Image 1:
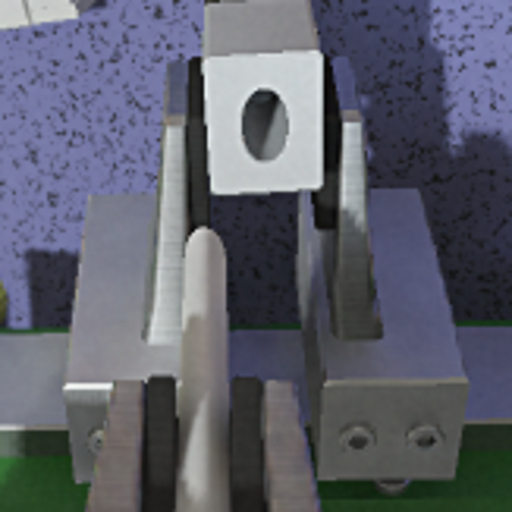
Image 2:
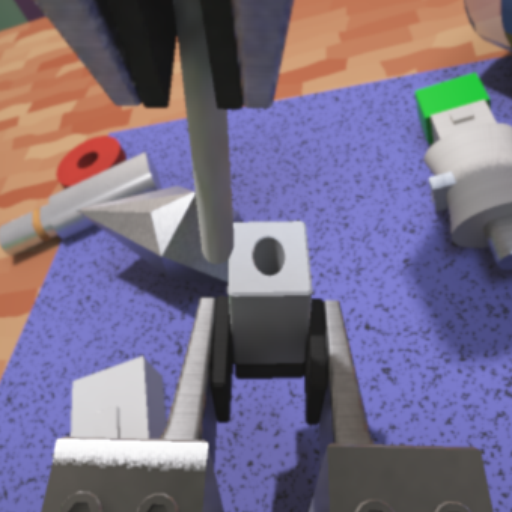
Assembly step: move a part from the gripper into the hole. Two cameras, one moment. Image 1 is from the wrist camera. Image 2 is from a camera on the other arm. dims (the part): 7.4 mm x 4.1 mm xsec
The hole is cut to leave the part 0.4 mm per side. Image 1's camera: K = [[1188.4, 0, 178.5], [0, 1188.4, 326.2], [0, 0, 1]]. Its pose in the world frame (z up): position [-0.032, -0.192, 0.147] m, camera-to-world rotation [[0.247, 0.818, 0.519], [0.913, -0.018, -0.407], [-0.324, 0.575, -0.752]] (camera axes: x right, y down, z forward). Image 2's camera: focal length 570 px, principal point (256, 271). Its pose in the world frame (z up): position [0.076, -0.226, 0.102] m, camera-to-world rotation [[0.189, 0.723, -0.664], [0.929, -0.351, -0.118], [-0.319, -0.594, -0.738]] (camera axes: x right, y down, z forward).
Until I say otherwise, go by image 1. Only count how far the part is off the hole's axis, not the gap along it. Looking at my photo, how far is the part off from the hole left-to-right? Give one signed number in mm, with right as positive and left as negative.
-7 mm

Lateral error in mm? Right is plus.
-7 mm

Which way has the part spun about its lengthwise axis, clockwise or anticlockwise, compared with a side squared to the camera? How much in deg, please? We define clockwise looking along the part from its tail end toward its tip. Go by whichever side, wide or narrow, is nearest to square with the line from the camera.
3 degrees anticlockwise

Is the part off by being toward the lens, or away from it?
Away from the lens, 9 mm.

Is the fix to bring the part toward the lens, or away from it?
Toward the lens, 9 mm.

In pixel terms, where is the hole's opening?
(265, 127)

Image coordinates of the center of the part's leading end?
(205, 259)

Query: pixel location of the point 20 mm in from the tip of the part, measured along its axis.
(204, 373)

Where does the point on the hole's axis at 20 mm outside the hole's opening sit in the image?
(273, 216)

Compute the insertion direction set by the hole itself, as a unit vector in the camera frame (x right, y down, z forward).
[0.02, -0.54, 0.84]

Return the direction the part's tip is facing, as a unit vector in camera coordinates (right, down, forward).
[0.02, -0.54, 0.84]

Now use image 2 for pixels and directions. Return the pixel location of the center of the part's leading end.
(218, 244)

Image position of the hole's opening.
(269, 254)

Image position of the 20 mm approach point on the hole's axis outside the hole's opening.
(269, 144)

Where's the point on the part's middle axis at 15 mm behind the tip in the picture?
(209, 145)

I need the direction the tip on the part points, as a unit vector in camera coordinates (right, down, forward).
[0.01, 0.67, 0.74]

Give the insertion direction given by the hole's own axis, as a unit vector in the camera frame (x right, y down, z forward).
[0.01, 0.67, 0.74]

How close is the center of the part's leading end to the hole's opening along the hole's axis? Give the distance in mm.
11 mm

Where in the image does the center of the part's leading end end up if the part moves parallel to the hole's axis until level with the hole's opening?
(223, 301)

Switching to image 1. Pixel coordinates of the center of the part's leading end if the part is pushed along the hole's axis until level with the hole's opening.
(205, 207)
